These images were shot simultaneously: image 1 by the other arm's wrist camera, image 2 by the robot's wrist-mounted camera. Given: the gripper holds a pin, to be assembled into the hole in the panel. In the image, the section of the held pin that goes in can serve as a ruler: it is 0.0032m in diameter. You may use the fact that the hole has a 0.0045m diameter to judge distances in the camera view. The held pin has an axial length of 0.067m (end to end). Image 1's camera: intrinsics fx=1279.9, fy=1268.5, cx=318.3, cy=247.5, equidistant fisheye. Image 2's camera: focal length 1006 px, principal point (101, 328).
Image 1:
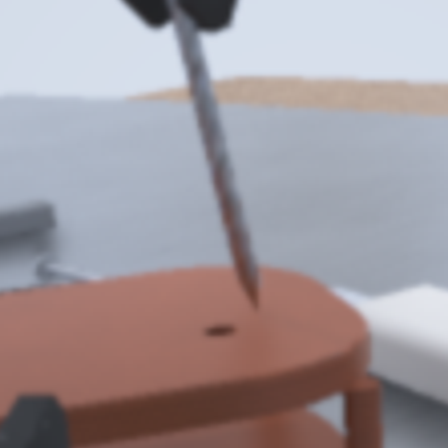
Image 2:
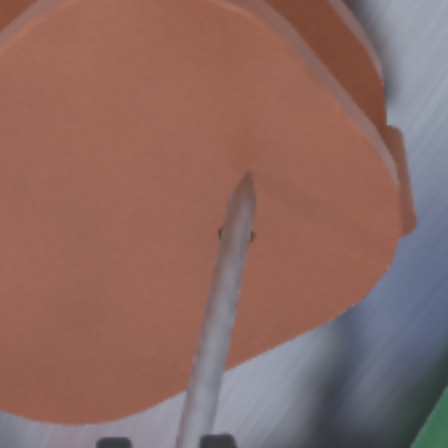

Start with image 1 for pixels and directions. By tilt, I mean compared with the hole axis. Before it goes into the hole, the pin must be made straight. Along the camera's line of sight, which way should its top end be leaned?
Away from the camera

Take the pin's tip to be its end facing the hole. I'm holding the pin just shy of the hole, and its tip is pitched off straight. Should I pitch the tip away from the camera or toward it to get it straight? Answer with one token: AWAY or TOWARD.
TOWARD

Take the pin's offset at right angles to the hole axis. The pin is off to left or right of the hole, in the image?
Right

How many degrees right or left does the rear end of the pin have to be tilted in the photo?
9° right.

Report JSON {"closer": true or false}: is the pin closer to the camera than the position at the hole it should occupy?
{"closer": false}
